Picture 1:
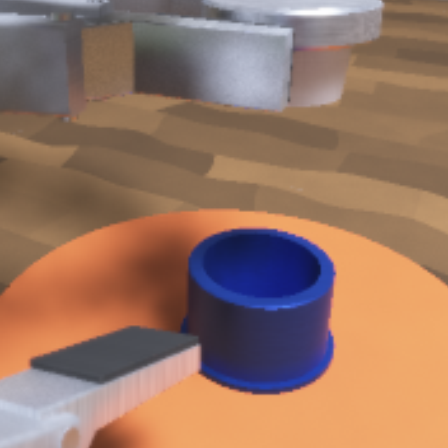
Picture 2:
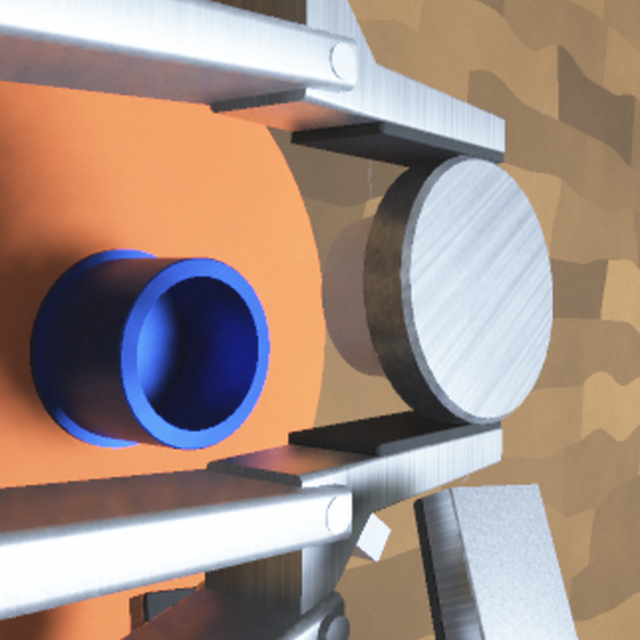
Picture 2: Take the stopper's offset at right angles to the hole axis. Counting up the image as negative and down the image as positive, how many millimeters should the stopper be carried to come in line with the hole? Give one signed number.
+12 mm
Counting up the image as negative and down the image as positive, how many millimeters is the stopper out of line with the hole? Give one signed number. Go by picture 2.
-12 mm
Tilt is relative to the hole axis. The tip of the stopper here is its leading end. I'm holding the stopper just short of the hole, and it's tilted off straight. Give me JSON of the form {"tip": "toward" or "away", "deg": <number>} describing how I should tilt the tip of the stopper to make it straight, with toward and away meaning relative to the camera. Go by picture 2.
{"tip": "toward", "deg": 2.2}
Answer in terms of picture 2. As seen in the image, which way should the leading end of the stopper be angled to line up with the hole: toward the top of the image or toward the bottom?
top
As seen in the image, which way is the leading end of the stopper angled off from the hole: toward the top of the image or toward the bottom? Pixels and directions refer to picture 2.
bottom
